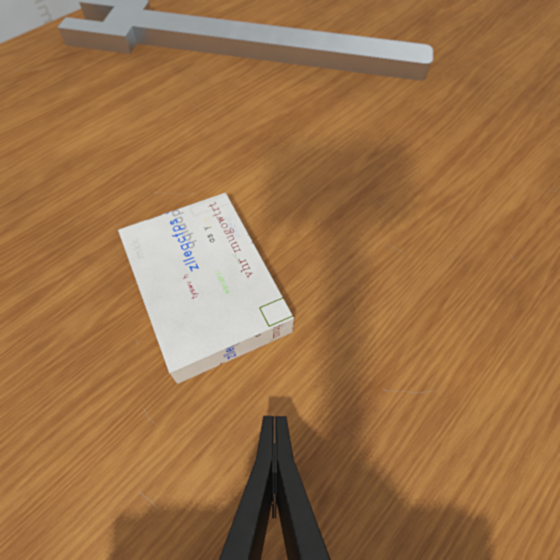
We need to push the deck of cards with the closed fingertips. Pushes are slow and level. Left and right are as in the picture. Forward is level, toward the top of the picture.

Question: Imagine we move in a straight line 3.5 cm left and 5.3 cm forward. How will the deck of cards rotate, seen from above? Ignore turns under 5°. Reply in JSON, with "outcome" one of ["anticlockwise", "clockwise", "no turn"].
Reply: {"outcome": "clockwise"}
